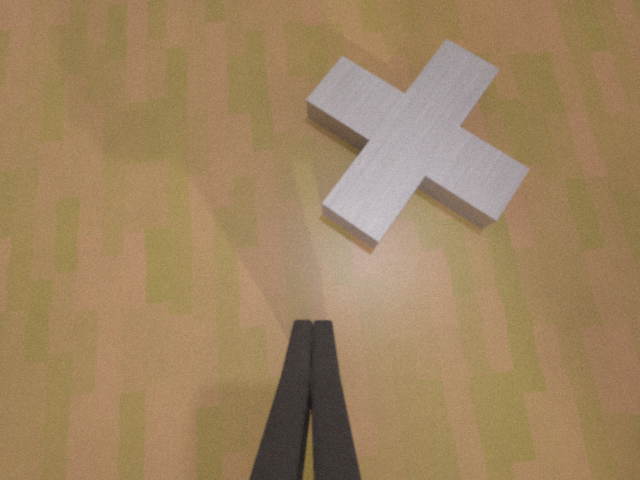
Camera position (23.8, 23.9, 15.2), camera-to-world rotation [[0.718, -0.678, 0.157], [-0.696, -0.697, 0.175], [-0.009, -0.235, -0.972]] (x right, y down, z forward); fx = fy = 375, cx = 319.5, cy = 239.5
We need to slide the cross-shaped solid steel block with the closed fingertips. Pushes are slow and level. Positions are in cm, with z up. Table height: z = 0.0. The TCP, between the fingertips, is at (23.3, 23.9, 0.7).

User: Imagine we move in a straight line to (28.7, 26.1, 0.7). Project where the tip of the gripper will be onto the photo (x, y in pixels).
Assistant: (372, 204)

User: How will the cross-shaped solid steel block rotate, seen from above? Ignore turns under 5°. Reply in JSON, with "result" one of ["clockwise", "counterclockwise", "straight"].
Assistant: {"result": "straight"}

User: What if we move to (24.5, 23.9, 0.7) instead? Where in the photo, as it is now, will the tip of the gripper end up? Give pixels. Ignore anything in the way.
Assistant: (336, 316)
